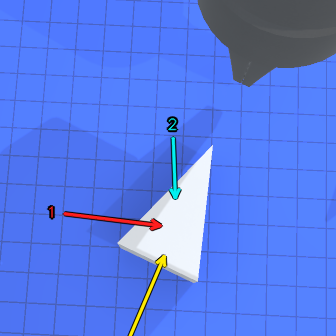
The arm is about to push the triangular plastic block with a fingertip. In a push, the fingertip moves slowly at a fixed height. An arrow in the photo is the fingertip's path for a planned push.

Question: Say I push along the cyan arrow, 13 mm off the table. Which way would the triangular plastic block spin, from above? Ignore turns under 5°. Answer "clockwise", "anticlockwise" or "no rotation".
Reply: clockwise
